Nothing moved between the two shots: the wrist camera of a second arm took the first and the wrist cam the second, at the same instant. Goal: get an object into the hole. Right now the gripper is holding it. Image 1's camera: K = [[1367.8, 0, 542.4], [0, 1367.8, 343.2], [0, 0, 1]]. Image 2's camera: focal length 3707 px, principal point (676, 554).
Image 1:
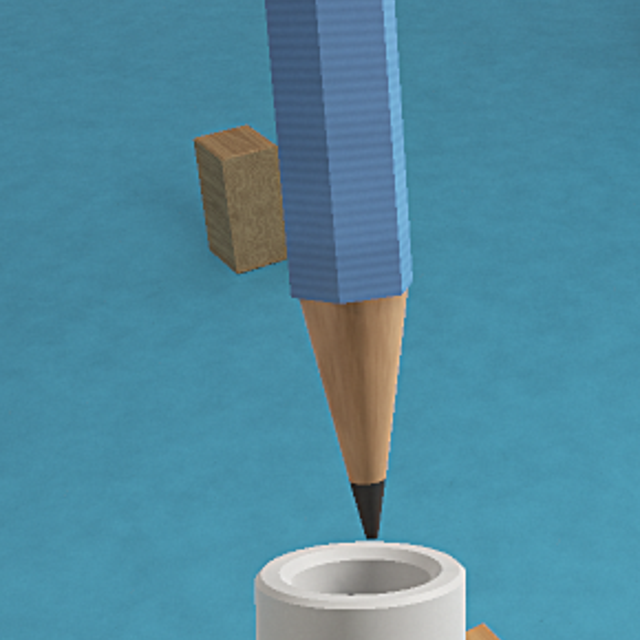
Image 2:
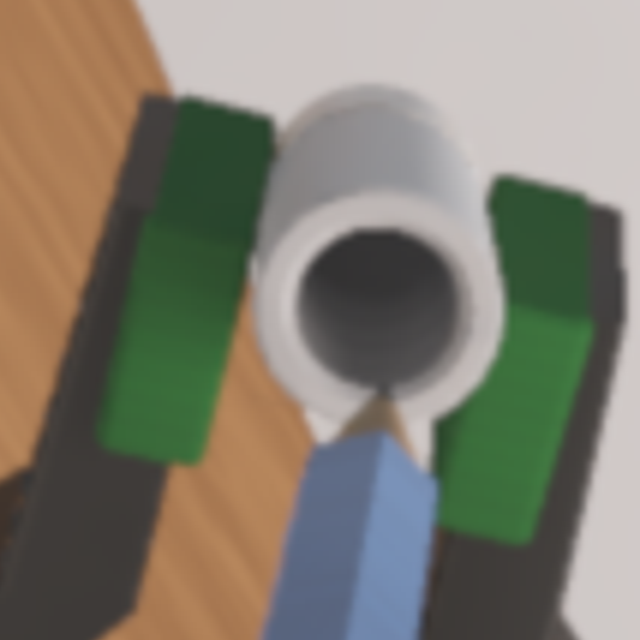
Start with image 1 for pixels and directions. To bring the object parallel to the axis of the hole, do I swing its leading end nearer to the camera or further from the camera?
nearer

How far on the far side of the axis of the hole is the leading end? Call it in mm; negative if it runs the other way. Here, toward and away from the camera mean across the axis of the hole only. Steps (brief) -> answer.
Image 1: leading end at (372, 537), hole at (361, 569)
Image 2: leading end at (384, 391), hole at (377, 310)
Let g be the gap along the axis, d the offset away from image 1's camera, and s the offset to the right in image 1
s ≈ 0.7 mm
In image 1 it looks 2.1 mm out along the axis: 0.96 g + 0.3 d = 2.1
In image 2 it looks 4.7 mm out along the axis: 0.21 g - 0.97 d + 0.14 s = 4.7
Solving: g = 3.4 mm, d = -4.0 mm
Answer: -4.0

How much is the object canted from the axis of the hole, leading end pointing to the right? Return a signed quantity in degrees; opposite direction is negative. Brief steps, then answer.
Leading end at (372, 537)
30 mm back along its center line: (337, 82)
If it were straight, that would be at (369, 81)
The difference has a component of 31.7 px to the left
At about 16.13 px/mm, that's 31.7 / 16.13 = 2.0 mm
Its back end leans asin(2.0 / 30) = 4° that way, so its leading end points to the right
Answer: 4
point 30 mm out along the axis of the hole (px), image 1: (358, 136)
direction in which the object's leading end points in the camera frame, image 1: [0.04, 0.97, 0.26]
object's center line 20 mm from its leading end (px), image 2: (359, 518)
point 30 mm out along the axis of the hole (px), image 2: (383, 437)
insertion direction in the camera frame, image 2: [-0.09, -0.28, 0.96]
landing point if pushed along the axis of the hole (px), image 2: (383, 377)
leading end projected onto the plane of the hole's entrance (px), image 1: (372, 587)
